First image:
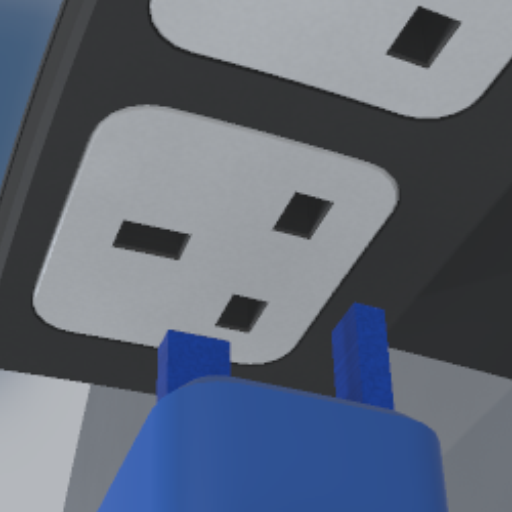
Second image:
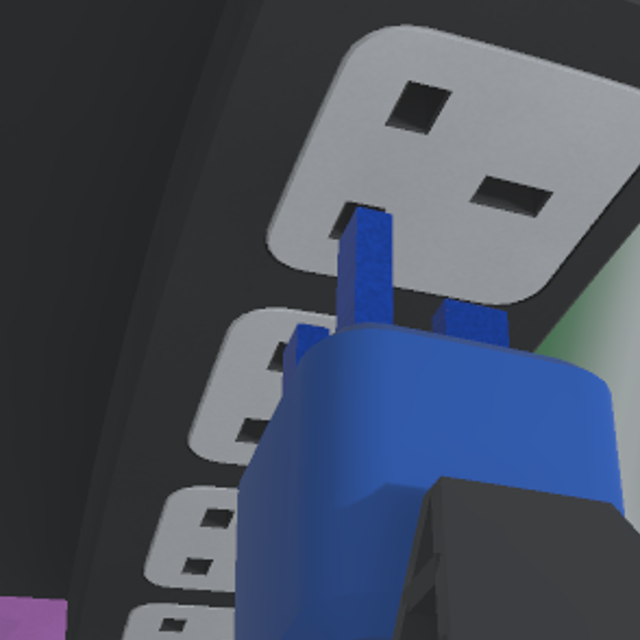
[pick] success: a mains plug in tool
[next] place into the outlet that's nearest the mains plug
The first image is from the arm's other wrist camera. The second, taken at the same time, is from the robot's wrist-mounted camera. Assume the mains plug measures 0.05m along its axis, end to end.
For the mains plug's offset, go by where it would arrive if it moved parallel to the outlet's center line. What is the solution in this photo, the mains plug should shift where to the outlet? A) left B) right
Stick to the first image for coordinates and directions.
A
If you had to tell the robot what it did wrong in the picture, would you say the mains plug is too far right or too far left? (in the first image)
I'd say it's too far right.
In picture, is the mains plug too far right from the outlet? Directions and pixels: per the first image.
Yes
